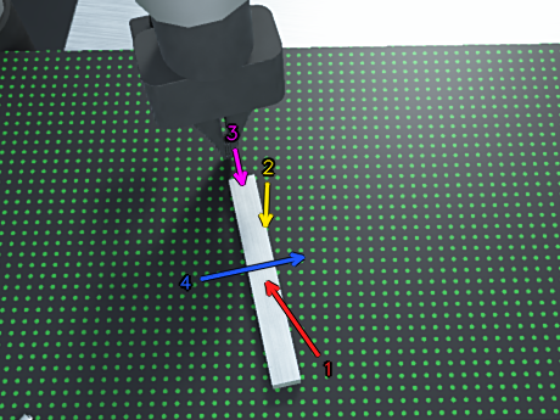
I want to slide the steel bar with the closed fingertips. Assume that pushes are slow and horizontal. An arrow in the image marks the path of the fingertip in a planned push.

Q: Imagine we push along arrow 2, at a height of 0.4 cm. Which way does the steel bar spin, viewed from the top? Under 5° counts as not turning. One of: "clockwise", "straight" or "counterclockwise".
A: straight
